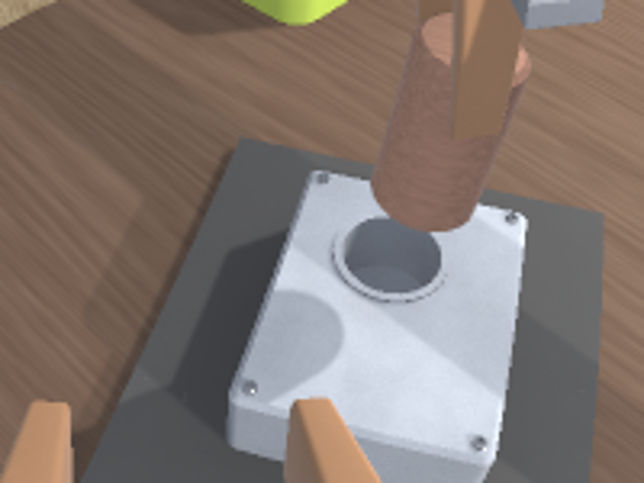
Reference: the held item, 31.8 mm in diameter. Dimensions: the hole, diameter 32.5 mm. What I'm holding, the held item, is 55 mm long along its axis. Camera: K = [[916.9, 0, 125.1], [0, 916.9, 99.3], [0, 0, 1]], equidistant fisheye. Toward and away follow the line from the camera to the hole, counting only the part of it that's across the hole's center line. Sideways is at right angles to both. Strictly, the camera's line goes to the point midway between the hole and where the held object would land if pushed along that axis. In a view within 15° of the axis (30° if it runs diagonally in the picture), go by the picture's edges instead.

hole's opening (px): [392, 253]
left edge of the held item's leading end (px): [376, 183]
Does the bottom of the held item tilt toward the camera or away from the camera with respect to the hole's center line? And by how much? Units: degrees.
2.6 degrees toward
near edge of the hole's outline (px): [383, 292]
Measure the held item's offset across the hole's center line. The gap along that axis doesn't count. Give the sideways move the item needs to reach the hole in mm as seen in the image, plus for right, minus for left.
-5.0 mm
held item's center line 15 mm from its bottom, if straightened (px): [430, 159]
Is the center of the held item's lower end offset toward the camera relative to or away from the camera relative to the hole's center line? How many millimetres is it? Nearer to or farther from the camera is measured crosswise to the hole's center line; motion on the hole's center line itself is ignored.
5.2 mm toward
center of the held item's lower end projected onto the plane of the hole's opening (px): [404, 269]
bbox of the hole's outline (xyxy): [342, 216, 441, 293]
